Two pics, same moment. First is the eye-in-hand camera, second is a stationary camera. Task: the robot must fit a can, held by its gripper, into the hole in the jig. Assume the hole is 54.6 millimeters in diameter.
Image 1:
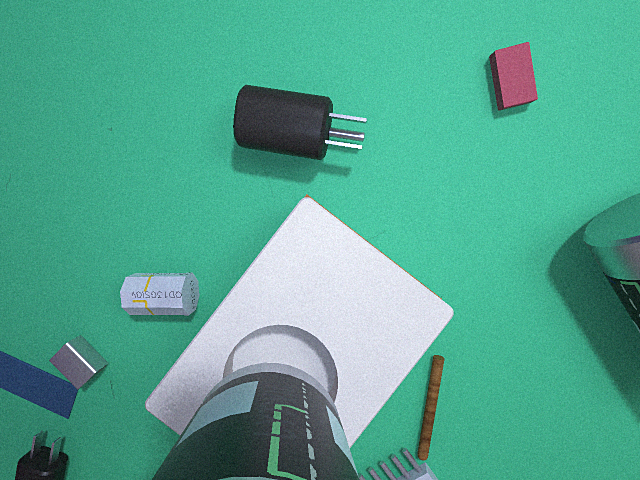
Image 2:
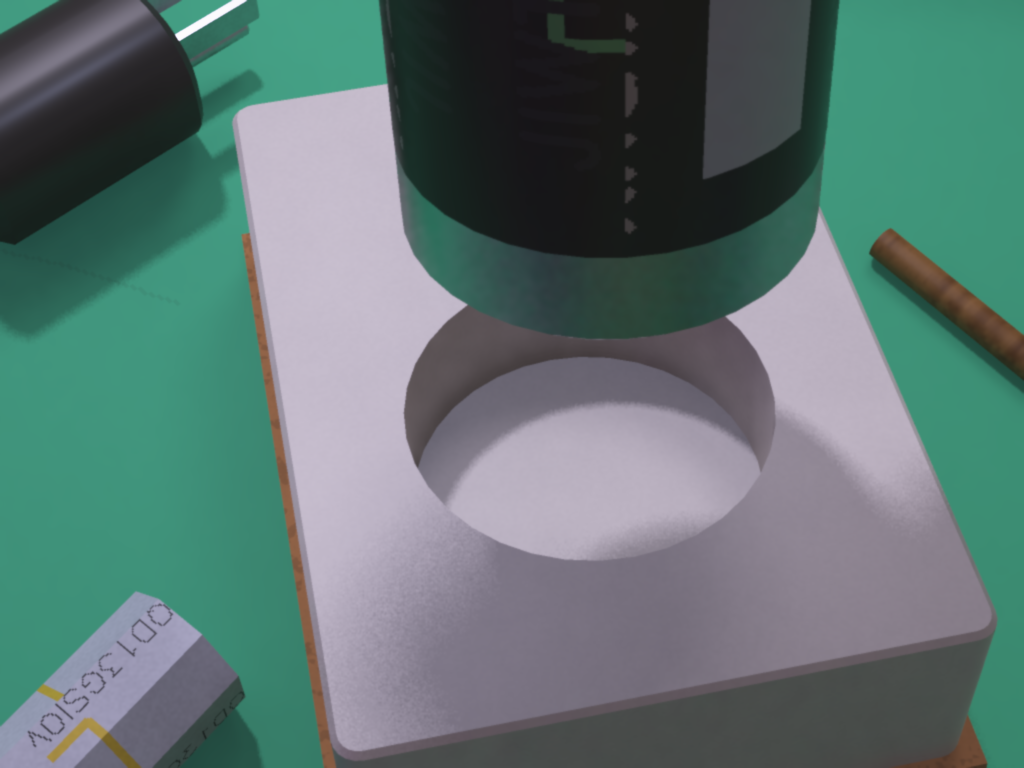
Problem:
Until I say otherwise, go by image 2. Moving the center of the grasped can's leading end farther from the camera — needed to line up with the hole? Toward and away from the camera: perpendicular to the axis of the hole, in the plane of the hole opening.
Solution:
Yes

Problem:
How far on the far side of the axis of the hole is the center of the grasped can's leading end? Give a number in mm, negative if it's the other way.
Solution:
-2

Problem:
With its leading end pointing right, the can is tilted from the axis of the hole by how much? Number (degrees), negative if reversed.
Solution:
1

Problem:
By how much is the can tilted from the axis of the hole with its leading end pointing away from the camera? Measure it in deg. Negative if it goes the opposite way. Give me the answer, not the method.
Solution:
-6

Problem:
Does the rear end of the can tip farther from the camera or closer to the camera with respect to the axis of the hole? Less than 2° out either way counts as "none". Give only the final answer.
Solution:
Farther
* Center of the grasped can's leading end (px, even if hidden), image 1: (267, 436)
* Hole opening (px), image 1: (280, 382)
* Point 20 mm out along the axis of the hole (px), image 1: (275, 400)
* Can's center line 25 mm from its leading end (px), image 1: (262, 473)
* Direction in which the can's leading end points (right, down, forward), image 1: [-0.07, 0.07, 0.99]
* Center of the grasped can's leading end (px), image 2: (608, 209)
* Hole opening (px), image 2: (589, 405)
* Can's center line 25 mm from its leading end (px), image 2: (608, 46)
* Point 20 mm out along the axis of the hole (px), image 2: (589, 316)
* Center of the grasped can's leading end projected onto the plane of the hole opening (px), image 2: (604, 416)
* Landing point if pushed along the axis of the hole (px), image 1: (280, 388)
